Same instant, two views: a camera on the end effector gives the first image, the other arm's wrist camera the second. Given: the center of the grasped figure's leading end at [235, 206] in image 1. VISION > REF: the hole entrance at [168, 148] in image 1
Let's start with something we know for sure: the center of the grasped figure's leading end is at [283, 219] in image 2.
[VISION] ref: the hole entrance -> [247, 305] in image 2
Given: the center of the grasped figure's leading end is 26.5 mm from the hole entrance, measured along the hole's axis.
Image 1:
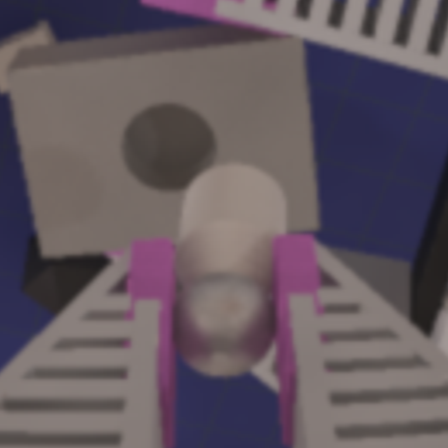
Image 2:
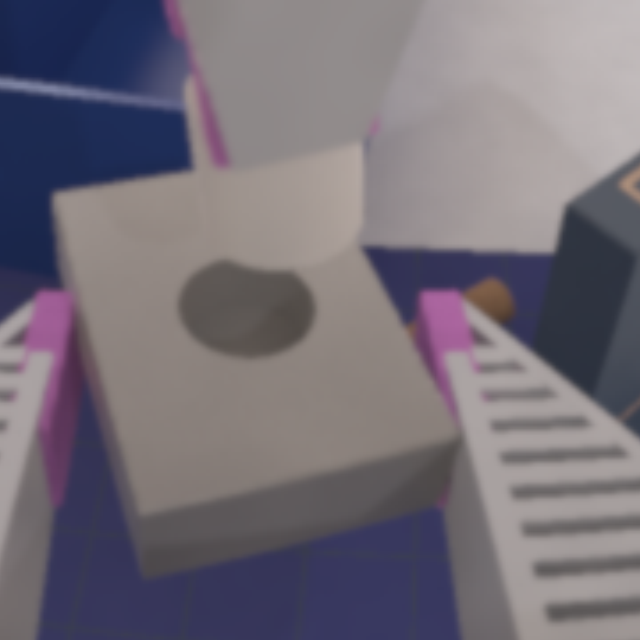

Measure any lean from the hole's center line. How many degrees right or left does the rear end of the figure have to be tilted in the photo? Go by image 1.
4° right.
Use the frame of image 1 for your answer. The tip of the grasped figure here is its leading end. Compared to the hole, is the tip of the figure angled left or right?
Right.
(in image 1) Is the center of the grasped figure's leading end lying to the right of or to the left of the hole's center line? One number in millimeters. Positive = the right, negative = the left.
12.2
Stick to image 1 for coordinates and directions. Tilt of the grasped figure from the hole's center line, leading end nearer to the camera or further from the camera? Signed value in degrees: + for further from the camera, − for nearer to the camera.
-7
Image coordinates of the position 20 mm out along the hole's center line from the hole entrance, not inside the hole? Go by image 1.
[164, 191]
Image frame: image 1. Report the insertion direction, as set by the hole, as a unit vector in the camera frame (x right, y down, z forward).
[0.01, -0.34, 0.94]
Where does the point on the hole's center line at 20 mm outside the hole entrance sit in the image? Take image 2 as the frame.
[255, 191]
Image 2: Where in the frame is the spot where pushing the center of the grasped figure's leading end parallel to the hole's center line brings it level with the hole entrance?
[267, 376]
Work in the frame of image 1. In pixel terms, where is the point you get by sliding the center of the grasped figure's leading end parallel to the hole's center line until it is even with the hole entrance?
[232, 146]
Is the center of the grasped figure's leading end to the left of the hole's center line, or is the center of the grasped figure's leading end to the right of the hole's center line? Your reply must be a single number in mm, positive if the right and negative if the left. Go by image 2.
3.4
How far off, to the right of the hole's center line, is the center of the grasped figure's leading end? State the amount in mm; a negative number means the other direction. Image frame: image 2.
3.4
